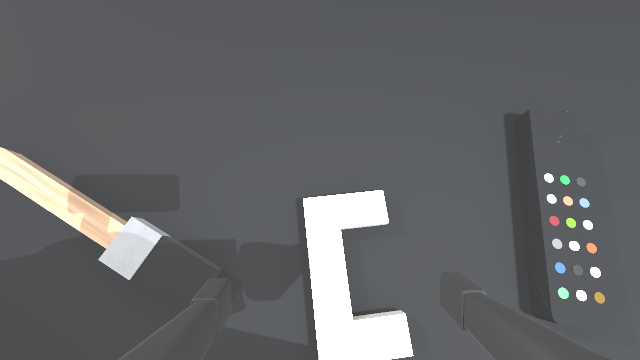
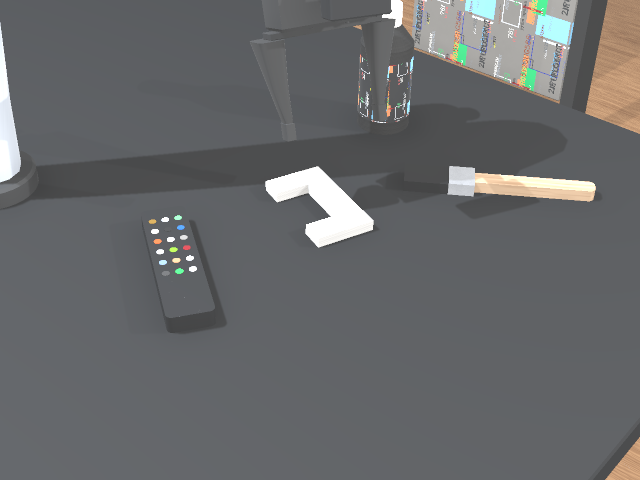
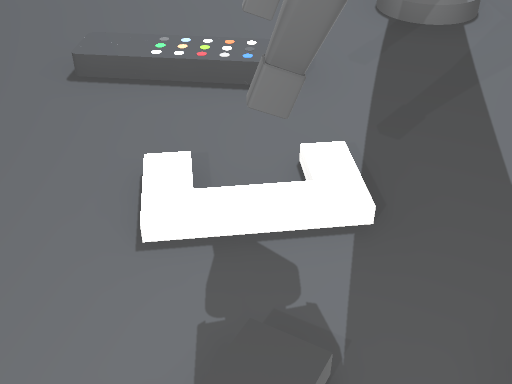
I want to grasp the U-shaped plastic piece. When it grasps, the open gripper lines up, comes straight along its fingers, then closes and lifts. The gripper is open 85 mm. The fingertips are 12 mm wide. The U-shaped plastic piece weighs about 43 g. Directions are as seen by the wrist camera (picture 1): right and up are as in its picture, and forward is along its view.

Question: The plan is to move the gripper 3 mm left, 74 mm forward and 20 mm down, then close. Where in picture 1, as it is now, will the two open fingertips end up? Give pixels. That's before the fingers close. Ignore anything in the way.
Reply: (262, 276) and (386, 273)

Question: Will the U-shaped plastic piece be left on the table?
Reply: No
